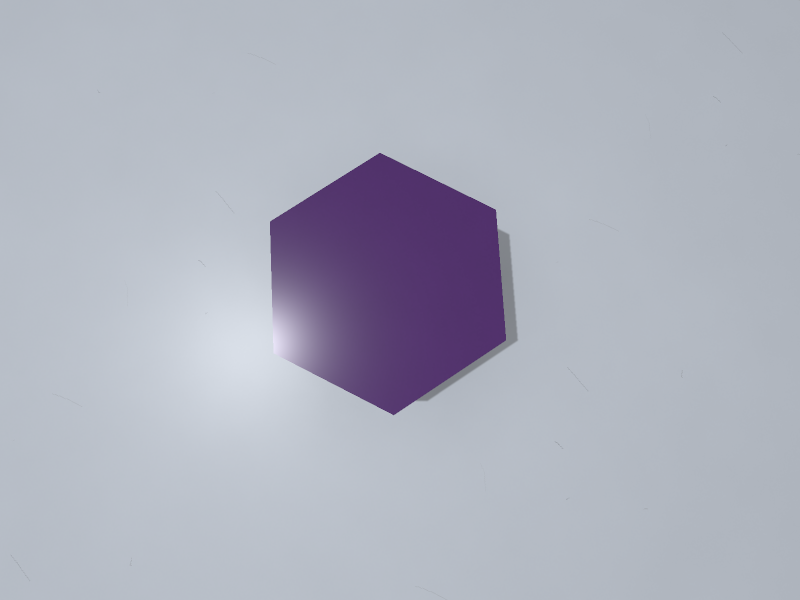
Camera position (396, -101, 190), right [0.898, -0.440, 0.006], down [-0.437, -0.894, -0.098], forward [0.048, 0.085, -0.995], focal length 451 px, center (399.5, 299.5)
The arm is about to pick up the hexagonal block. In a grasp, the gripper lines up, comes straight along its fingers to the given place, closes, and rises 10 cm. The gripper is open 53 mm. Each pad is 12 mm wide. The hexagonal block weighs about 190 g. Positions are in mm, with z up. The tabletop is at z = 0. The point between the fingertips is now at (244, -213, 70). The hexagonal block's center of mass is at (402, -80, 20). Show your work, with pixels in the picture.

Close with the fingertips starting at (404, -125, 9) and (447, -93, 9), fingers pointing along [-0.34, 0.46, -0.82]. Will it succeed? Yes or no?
Open fingertips: (444, 389) and (502, 272)
Their height above the table: 9 mm
Way in: clear.
The fingers overlap it by 20 mm from their tips.
They meet a corner or a slope.
That's too steep for friction to hold.
Answer: No
